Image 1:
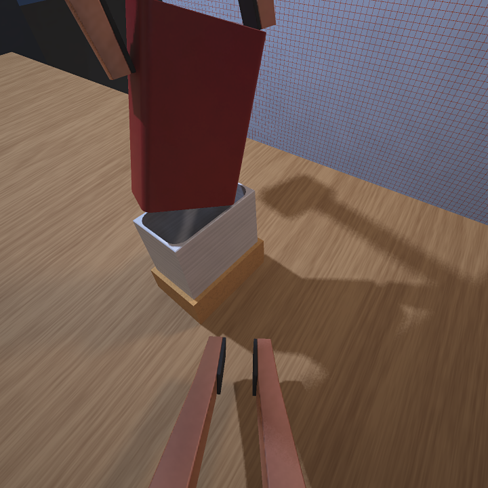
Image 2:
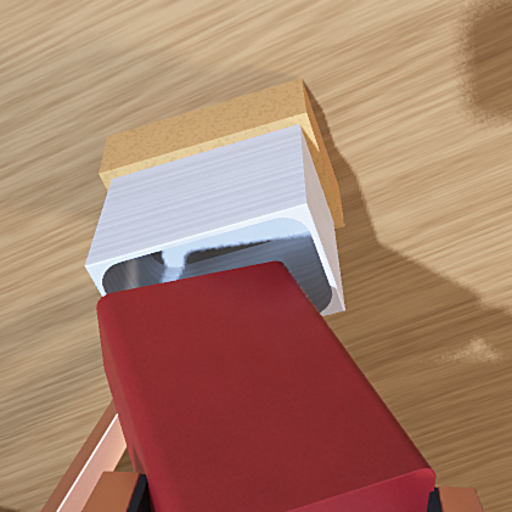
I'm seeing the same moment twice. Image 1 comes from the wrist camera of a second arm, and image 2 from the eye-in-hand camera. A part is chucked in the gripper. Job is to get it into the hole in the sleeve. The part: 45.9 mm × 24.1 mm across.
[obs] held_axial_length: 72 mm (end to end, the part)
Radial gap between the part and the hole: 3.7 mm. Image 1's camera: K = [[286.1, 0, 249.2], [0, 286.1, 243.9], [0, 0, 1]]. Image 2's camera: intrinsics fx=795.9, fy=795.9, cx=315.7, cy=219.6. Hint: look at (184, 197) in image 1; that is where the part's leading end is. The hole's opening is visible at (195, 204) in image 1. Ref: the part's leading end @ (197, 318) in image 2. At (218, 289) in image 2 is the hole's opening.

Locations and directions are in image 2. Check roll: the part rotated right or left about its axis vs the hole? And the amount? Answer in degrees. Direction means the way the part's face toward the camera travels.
19 degrees right
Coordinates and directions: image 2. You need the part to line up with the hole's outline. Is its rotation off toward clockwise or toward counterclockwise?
It's off toward clockwise.
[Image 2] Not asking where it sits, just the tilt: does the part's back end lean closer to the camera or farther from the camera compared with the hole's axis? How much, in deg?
7 degrees closer
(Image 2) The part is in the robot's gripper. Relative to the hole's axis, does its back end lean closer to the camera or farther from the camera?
closer
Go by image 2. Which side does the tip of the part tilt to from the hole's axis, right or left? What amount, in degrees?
19 degrees left
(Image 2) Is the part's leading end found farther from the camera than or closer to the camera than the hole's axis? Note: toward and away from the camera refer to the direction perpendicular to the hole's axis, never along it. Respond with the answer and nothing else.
farther
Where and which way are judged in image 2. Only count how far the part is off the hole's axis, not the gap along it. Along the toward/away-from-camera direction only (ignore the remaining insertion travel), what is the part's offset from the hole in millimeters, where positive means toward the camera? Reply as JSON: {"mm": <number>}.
{"mm": -2.4}
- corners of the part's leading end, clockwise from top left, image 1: (130, 188), (216, 184), (236, 205), (143, 213)
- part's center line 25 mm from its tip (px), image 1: (188, 146)
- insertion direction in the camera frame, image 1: [0.06, 0.66, 0.75]
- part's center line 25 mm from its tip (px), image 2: (228, 382)
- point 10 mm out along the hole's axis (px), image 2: (217, 316)
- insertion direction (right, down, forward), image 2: [-0.06, -0.55, 0.83]
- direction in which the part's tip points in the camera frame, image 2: [-0.39, -0.45, 0.80]
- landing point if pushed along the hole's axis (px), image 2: (199, 295)
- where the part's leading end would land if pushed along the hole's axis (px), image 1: (188, 210)
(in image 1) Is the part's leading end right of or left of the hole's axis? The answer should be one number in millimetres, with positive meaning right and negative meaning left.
-4.3
